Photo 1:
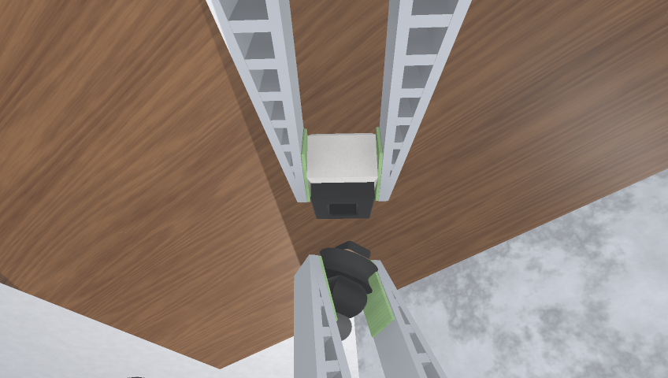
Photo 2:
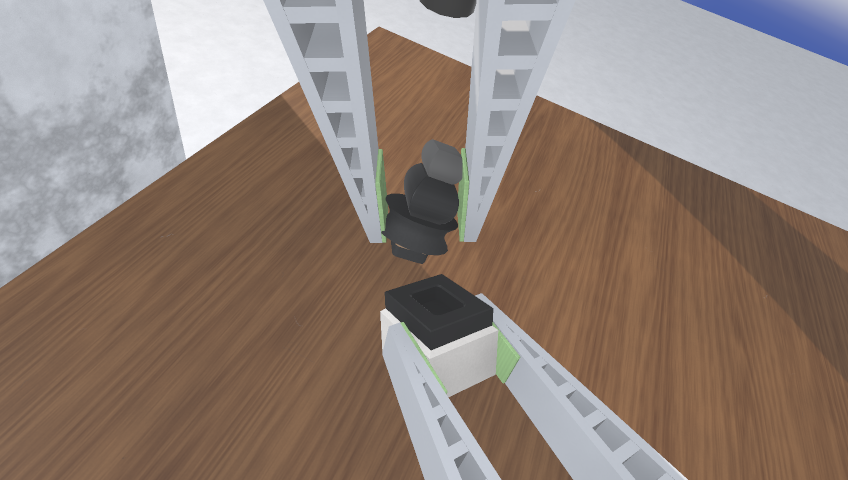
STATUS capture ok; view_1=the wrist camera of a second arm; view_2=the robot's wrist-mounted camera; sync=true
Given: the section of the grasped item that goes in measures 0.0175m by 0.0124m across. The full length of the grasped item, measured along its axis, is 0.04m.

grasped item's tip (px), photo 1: (352, 249)
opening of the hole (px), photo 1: (342, 210)
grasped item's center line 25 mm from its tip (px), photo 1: (335, 301)
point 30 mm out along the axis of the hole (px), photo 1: (344, 279)
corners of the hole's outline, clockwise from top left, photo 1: (327, 204), (357, 204), (356, 215), (329, 215)
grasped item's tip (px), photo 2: (406, 250)
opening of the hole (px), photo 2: (437, 298)
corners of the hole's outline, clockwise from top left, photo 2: (409, 293), (437, 284), (466, 304), (436, 315)
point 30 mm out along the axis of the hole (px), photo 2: (437, 220)
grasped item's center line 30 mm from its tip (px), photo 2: (436, 175)
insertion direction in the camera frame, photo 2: [0.01, 0.93, 0.37]
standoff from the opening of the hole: 15 mm
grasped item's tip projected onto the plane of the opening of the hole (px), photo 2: (407, 286)
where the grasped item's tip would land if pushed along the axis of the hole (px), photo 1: (351, 217)
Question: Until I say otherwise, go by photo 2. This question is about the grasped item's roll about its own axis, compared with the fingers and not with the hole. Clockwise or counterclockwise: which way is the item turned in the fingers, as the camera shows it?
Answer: counterclockwise
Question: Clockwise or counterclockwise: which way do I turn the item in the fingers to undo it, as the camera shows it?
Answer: clockwise
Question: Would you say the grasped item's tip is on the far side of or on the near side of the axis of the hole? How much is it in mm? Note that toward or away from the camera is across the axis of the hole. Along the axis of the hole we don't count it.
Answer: far side, 10 mm
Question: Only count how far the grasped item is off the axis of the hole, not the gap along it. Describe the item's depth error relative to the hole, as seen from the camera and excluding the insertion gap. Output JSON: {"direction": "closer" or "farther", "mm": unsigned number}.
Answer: {"direction": "farther", "mm": 10}
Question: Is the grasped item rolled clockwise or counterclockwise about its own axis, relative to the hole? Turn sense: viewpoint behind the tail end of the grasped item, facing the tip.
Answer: clockwise
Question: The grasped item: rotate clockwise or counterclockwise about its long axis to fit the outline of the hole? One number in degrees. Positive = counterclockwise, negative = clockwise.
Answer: 25.9
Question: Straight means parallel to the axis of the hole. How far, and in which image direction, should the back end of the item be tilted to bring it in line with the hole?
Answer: 21.6° to the left
